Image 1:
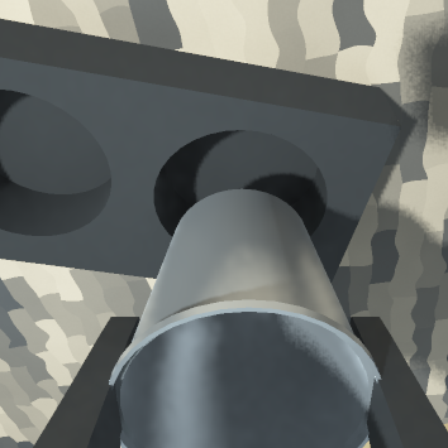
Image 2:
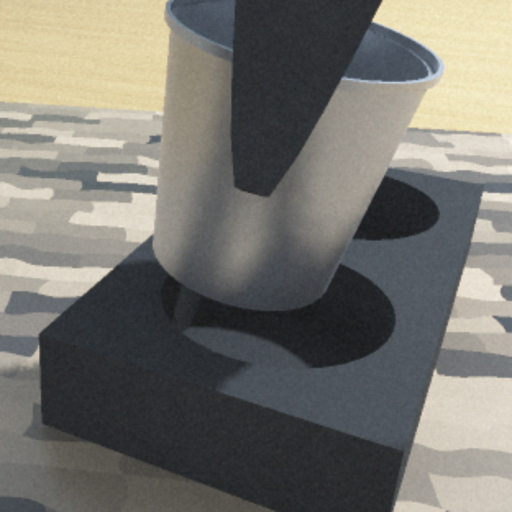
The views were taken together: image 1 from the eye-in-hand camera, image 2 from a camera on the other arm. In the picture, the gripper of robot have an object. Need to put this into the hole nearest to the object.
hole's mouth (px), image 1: (240, 203)
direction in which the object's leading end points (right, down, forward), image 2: [-0.17, 0.85, 0.49]
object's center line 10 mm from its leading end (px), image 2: (250, 221)
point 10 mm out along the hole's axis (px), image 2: (280, 264)
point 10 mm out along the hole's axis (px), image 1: (240, 224)
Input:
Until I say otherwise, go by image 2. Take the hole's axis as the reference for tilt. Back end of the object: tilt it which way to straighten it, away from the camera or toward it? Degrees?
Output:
Away from the camera, 2°
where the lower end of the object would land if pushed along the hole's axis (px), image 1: (241, 224)
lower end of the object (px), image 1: (241, 247)
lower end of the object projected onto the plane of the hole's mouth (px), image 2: (237, 293)
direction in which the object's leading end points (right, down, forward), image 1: [-0.03, -0.42, 0.91]
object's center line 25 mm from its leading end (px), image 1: (242, 304)
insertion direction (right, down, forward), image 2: [-0.03, 0.90, 0.44]
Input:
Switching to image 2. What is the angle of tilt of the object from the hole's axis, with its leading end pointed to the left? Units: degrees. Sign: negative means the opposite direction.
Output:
9
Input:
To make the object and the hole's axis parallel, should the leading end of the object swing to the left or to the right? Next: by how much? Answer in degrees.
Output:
9 degrees right
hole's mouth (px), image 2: (275, 299)
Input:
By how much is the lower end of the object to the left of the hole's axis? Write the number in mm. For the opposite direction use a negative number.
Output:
9.6
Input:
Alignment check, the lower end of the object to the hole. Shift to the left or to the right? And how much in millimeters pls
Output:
9.6 mm right
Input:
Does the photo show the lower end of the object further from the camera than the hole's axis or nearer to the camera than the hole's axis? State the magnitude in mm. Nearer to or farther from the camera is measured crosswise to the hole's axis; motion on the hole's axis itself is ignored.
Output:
0.7 mm further
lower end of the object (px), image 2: (240, 257)
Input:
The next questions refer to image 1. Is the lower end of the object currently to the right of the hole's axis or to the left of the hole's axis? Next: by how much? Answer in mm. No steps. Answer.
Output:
0.3 mm right
